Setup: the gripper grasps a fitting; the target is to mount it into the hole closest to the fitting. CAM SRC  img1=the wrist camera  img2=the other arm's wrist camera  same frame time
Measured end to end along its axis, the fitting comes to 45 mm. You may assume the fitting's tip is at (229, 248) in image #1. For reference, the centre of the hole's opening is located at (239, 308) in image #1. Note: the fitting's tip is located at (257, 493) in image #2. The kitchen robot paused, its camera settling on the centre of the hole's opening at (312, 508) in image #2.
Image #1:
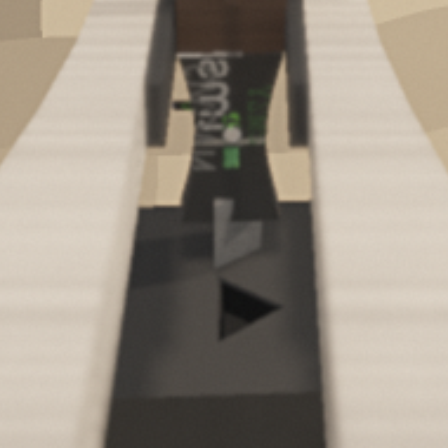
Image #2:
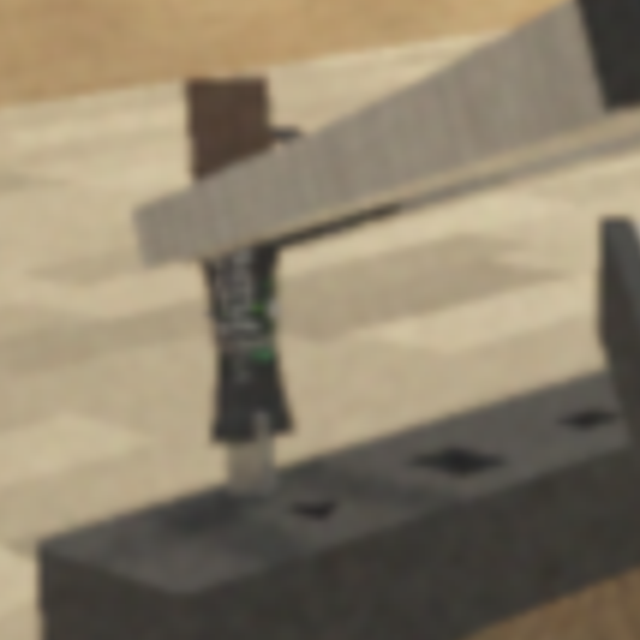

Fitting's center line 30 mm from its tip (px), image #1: (230, 23)
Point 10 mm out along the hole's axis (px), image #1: (233, 250)
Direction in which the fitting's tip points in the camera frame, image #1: [-0.01, 0.86, 0.51]
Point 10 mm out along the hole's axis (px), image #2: (311, 417)
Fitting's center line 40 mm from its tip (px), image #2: (229, 124)
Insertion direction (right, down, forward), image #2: [0.01, 0.99, 0.12]
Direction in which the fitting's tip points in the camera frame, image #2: [0.07, 1.00, -0.04]
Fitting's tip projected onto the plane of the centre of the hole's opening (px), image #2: (257, 497)
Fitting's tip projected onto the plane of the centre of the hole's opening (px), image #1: (230, 251)
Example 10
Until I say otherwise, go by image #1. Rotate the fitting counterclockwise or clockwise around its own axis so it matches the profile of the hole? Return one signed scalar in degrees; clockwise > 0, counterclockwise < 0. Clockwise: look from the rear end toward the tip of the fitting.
3
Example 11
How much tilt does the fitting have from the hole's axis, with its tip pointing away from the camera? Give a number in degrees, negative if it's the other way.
-9
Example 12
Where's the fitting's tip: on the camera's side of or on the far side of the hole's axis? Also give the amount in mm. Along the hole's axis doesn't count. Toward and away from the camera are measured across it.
Far side, 7.3 mm
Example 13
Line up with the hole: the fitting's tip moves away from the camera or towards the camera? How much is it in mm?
Towards, 7.3 mm
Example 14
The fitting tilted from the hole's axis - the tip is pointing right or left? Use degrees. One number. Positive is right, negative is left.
-5
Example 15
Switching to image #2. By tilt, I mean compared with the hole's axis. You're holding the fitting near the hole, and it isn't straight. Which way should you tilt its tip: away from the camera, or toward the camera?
away
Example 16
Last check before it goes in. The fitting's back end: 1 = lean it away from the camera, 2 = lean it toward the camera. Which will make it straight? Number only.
2
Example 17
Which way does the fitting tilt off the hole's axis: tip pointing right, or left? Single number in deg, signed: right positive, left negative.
4
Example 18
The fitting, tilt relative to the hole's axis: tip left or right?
Right
